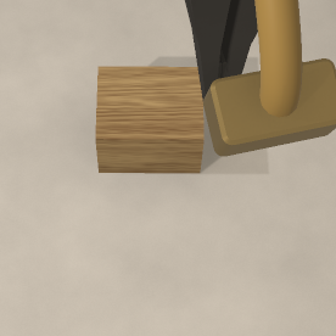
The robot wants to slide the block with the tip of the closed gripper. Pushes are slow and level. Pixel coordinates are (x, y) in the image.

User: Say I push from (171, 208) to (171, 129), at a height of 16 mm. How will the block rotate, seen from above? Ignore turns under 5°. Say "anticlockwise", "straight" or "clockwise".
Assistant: anticlockwise
